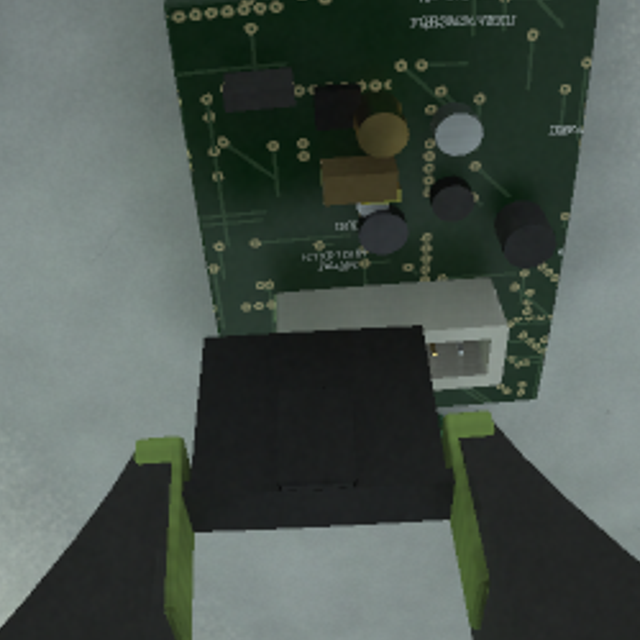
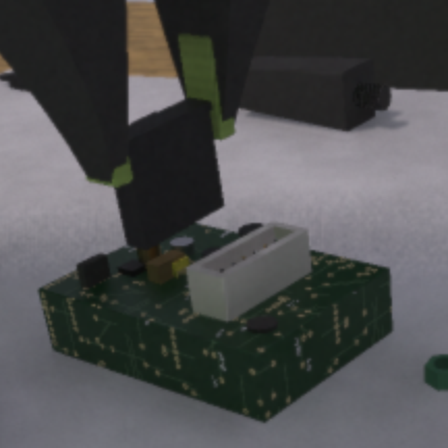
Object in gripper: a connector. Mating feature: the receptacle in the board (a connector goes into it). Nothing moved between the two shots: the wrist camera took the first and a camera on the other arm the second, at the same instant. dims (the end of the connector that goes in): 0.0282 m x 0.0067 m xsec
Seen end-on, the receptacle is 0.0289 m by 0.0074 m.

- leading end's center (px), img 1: [314, 348]
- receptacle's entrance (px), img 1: [394, 364]
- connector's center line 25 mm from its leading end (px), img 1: [319, 503]
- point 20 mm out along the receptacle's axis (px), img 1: [413, 469]
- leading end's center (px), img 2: [177, 225]
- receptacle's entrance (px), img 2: [248, 248]
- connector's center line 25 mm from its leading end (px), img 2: [157, 122]
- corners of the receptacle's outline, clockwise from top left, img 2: [198, 266], [273, 225], [295, 230], [221, 272]
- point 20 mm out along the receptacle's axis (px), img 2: [238, 168]
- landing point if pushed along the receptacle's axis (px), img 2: [182, 256]
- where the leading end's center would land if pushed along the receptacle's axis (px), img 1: [310, 309]
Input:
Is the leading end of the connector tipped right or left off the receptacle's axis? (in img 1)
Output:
right
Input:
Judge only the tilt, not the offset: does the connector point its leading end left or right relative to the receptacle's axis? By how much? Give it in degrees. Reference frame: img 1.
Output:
right, 2°
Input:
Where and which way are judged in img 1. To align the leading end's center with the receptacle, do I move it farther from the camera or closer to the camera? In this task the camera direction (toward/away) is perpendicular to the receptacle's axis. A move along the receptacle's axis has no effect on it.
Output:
farther
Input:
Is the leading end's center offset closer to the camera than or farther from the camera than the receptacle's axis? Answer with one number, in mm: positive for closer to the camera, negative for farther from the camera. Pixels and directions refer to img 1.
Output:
12.9
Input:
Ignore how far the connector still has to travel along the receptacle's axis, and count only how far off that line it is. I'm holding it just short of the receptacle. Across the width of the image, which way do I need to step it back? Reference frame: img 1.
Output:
To the right.
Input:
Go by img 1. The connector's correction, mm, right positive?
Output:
10.7 mm
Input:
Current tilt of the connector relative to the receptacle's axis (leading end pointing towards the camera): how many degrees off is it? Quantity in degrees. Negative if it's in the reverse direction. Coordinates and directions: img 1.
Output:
1
